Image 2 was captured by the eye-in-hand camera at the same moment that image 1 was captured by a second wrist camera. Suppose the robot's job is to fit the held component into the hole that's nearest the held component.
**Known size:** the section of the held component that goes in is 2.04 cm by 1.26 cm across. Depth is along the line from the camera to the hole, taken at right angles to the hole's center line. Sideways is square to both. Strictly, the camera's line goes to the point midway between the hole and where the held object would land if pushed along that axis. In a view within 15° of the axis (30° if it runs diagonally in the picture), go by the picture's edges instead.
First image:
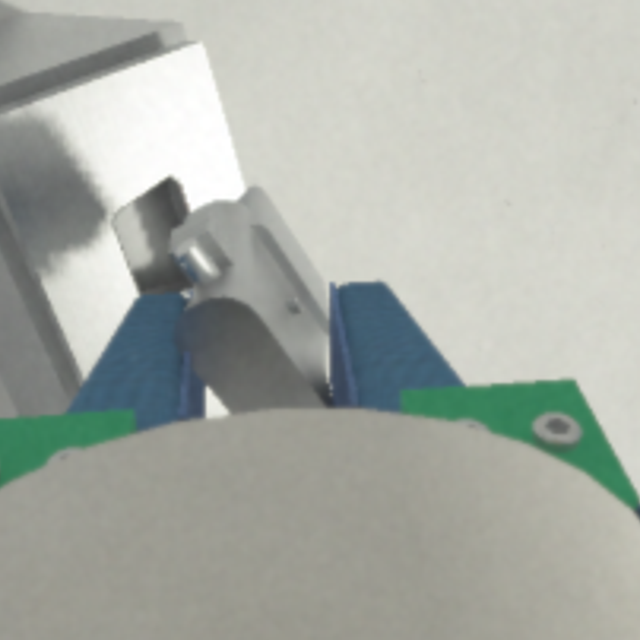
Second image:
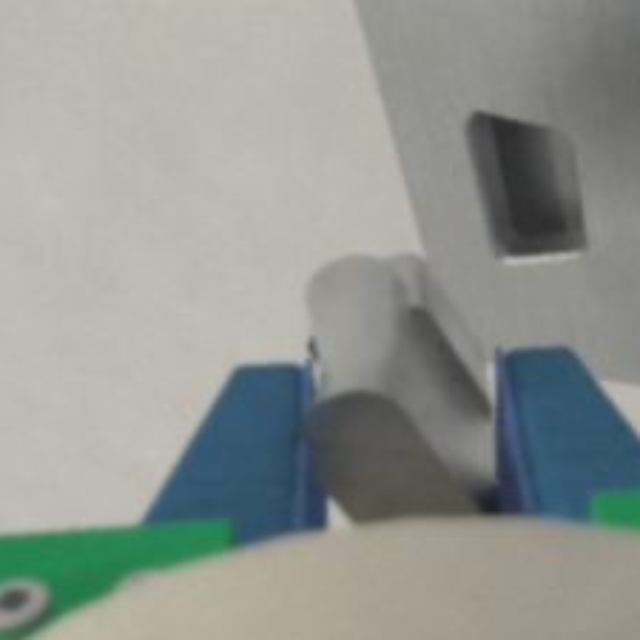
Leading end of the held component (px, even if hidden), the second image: (404, 326)
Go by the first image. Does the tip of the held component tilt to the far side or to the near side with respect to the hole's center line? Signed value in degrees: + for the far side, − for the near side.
19
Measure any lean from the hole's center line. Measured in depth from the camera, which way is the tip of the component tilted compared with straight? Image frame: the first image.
Away from the camera
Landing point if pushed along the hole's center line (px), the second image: (495, 209)
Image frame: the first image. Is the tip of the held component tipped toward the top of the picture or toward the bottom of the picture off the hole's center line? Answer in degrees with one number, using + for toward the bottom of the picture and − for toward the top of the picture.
-27
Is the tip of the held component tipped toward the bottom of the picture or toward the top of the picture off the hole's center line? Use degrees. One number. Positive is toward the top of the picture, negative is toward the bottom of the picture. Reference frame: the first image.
27
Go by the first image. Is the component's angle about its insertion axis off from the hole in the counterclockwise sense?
Yes.
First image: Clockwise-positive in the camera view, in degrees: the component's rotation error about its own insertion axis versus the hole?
-18°
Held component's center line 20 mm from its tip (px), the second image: (411, 429)
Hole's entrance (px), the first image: (162, 246)
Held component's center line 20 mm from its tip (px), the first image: (262, 329)
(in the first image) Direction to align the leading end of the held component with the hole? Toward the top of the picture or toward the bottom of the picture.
Down
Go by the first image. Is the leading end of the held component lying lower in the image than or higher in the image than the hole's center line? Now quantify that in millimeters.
5.5 mm higher
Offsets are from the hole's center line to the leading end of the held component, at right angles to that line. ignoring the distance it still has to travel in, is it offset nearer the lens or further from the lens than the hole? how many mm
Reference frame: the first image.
further from the lens, 1.4 mm
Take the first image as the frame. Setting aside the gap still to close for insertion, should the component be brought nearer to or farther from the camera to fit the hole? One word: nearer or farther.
nearer
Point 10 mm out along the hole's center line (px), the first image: (190, 260)
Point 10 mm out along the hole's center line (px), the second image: (493, 239)
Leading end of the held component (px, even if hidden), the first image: (258, 253)
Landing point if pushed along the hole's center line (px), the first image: (183, 220)
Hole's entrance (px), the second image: (528, 193)
